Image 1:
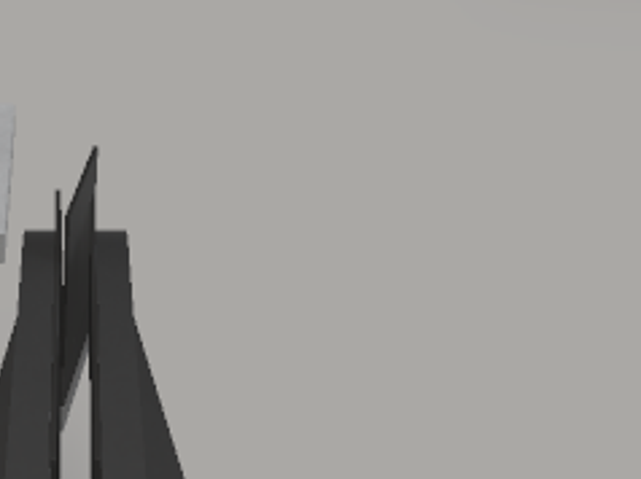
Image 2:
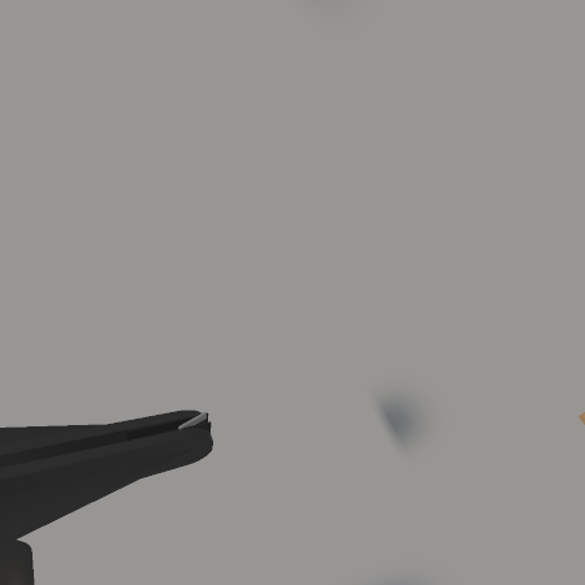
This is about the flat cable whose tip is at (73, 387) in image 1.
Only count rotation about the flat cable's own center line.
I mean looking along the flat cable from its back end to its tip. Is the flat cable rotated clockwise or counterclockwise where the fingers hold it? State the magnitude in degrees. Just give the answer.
clockwise, 17 degrees
